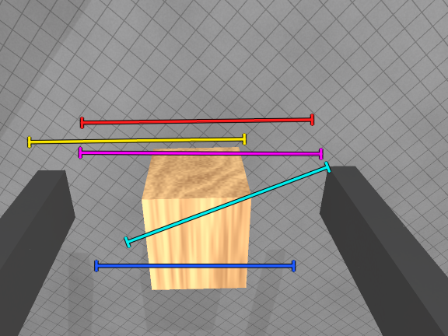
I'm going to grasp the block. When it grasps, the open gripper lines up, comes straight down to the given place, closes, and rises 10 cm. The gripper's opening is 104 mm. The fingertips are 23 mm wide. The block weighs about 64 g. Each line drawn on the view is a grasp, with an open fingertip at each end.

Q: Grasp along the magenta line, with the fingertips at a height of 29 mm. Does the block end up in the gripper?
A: No
